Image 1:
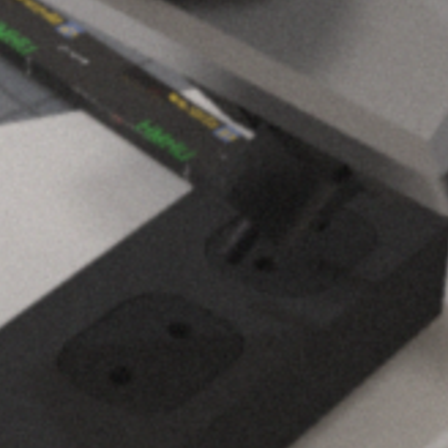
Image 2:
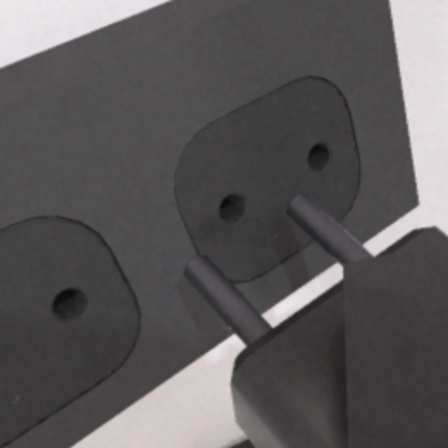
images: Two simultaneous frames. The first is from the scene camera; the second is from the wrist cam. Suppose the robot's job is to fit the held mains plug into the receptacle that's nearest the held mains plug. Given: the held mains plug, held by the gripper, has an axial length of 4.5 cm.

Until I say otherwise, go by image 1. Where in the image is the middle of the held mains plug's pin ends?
x=258, y=236
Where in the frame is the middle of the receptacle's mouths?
x=291, y=243
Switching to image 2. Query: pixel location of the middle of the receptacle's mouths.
x=278, y=182
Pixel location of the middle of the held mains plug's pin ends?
x=246, y=232
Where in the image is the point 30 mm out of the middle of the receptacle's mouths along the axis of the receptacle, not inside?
x=407, y=233
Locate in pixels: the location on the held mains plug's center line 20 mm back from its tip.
x=335, y=321
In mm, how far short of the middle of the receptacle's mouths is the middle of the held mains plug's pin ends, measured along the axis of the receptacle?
8.8 mm
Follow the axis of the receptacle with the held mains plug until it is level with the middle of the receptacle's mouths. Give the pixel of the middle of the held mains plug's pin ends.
x=217, y=216
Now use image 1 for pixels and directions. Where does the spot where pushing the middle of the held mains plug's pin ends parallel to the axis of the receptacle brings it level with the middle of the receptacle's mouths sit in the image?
x=255, y=269
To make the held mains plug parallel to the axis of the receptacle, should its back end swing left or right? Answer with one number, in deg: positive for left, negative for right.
20.8
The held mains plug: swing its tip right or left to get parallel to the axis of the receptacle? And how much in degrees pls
right, 20.8°
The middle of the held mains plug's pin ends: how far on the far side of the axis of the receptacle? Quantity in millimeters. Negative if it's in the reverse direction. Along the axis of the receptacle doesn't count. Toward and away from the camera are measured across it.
-10.5
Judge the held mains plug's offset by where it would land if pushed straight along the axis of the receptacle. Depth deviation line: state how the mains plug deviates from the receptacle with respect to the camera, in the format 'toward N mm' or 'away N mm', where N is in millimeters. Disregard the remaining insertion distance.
toward 10.5 mm
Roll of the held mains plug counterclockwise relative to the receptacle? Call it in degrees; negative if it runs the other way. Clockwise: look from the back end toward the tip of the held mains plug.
0.0
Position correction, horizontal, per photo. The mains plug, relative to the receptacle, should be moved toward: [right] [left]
Right
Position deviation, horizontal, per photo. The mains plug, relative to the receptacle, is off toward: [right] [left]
Left
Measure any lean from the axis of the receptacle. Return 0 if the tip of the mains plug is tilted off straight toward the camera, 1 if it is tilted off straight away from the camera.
1
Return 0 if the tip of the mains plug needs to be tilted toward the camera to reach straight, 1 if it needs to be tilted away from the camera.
0
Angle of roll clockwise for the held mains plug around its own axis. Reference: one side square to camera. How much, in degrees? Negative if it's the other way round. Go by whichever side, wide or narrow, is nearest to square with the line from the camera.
12.0
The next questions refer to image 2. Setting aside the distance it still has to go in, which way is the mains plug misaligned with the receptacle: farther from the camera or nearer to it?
Nearer
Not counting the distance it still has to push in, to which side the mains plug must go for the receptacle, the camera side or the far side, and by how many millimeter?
To the far side, 8.6 mm.
